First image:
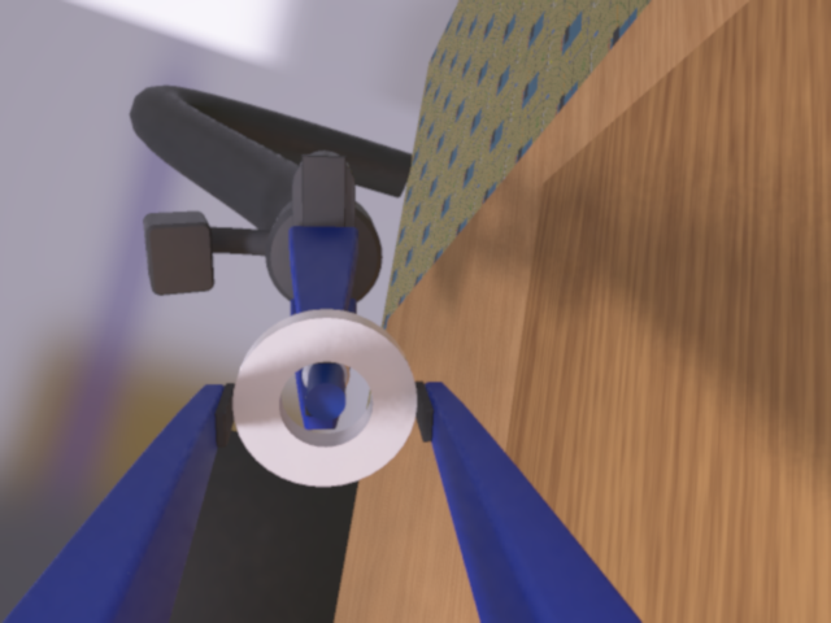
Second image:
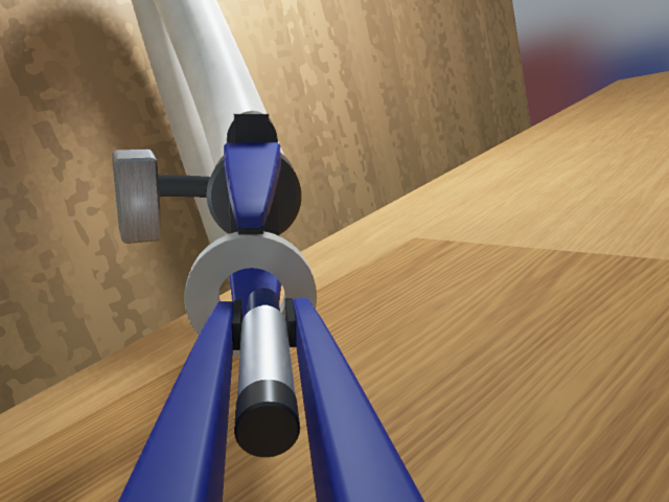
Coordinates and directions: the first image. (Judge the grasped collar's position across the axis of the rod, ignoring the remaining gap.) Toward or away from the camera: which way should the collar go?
Away from the camera
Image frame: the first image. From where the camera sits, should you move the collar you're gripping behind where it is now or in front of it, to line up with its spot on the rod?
Behind
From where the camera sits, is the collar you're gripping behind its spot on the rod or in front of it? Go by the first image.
In front
